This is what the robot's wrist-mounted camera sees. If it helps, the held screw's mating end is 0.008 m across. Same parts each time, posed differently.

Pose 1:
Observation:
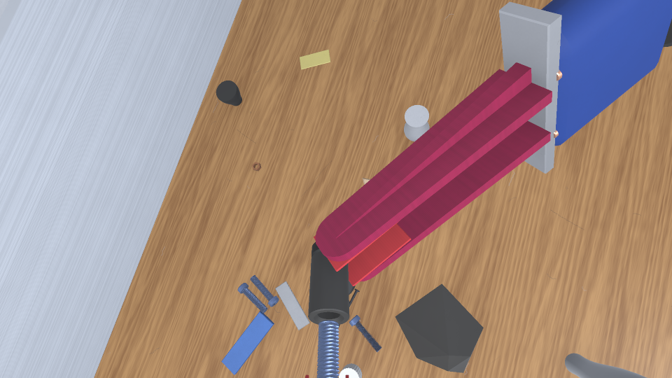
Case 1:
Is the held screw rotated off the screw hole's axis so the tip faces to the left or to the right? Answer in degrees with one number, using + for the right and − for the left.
0
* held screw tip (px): (328, 324)
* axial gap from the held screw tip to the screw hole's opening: 2.2 mm

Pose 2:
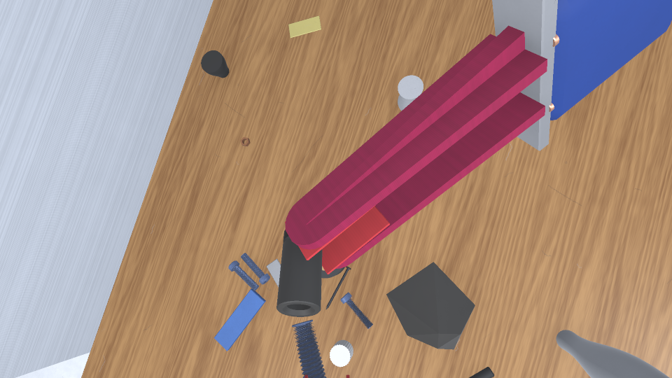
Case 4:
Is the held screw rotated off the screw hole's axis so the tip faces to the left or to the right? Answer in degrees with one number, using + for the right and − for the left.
-17
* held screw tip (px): (302, 322)
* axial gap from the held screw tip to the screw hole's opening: 4.4 mm
